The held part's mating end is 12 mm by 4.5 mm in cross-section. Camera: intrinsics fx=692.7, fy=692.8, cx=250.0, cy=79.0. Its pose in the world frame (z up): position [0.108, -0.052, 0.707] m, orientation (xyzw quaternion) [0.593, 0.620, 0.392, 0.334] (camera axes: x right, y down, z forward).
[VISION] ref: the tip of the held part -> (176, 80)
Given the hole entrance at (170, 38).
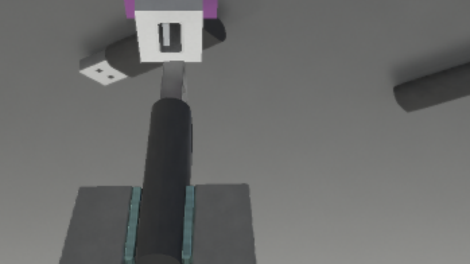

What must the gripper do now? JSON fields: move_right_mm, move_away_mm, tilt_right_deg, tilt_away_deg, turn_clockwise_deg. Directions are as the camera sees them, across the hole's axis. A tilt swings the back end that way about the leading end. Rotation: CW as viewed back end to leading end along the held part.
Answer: {"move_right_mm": -1.4, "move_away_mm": 0.5, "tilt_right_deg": 3, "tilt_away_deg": 17, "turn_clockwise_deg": 4}

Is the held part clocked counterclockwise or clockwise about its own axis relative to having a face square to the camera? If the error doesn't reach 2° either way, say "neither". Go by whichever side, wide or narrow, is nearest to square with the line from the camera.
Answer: Counterclockwise

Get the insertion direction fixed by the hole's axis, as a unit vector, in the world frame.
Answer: [0.00, 0.00, -1.00]

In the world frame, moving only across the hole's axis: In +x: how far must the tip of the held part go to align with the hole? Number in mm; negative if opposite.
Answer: +0.5

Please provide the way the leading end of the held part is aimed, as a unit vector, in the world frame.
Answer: [0.30, 0.05, -0.95]
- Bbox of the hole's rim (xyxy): [157, 22, 181, 52]
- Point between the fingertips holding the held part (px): (166, 201)
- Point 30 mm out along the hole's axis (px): (169, 162)
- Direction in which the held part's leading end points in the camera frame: [-0.02, -0.70, 0.72]
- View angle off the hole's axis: 58°
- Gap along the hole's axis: 11.1 mm
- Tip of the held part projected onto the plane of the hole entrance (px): (176, 36)
